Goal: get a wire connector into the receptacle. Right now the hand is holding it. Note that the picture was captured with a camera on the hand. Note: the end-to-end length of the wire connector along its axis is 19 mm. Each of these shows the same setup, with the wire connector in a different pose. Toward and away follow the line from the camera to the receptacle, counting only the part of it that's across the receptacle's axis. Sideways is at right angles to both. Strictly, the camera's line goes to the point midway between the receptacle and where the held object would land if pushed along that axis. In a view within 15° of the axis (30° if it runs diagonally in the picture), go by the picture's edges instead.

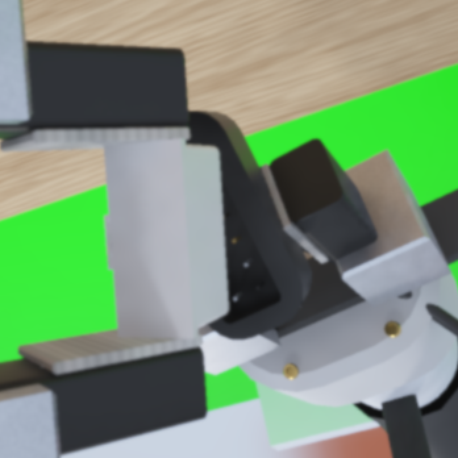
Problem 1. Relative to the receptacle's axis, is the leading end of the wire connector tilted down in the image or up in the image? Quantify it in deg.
down, 7 deg
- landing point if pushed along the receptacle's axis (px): (215, 219)

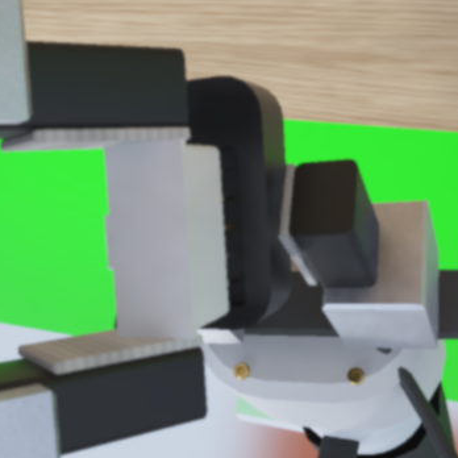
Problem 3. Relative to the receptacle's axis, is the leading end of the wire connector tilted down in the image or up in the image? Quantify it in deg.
0 deg
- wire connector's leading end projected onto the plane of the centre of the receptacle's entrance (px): (208, 228)

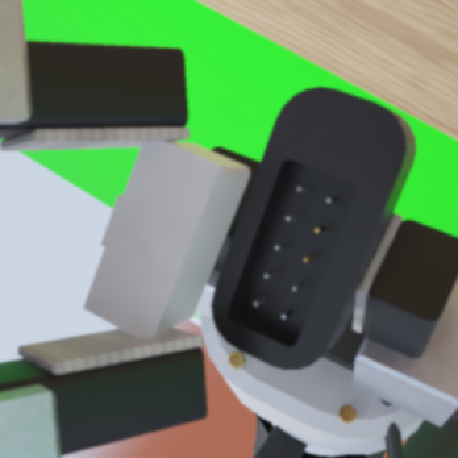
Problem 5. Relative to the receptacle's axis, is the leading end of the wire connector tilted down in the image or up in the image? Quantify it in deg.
0 deg
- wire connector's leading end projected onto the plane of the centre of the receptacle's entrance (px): (190, 232)
